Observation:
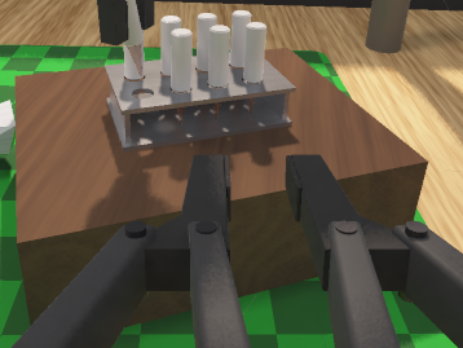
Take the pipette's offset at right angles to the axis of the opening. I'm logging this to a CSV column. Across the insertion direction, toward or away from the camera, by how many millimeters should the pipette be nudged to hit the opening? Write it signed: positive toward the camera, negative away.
4.6
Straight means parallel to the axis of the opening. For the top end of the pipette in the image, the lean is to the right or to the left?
left
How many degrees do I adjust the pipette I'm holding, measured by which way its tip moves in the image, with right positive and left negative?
-9°
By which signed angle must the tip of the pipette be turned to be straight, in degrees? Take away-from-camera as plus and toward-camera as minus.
-11°
